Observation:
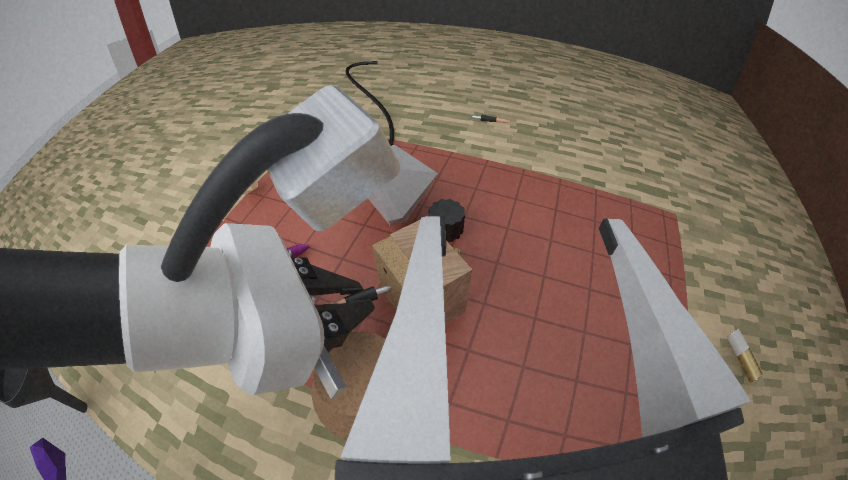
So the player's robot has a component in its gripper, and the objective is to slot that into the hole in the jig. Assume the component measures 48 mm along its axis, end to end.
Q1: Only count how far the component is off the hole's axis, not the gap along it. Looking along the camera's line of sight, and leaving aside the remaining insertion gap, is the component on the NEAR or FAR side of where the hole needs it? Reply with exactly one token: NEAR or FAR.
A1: NEAR

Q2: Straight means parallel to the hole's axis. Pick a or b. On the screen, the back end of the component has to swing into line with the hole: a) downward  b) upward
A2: a

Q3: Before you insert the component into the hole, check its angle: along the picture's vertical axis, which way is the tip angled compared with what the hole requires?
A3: Down

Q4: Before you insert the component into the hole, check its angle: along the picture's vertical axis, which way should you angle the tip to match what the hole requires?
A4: Up

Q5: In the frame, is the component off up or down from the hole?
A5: down

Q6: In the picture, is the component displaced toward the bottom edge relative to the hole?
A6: Yes

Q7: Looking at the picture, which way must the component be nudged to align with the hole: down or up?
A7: Up
